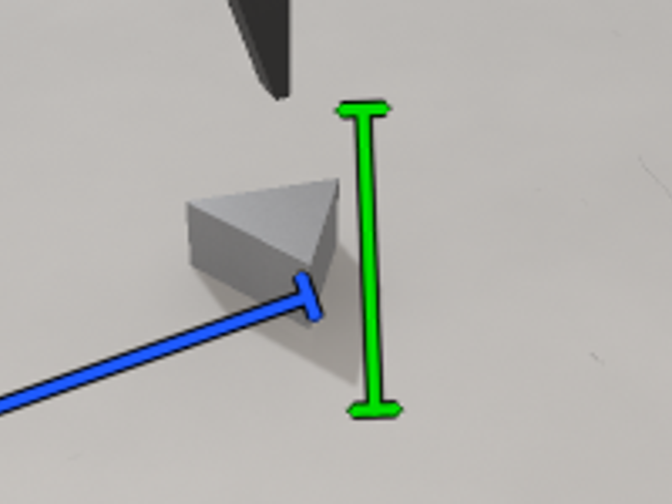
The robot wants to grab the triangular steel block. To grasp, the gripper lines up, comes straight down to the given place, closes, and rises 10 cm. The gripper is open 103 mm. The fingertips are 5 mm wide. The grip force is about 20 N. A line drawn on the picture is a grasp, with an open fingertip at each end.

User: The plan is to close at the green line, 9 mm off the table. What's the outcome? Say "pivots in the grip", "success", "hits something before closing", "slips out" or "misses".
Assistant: misses
